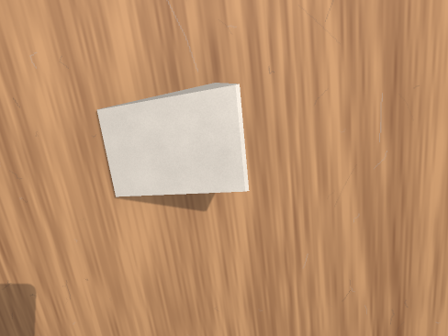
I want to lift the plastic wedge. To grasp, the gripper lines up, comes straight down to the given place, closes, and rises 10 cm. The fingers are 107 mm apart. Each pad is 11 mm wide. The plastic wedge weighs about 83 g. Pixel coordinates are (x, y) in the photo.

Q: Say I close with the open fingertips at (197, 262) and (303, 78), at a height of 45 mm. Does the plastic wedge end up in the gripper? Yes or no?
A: No
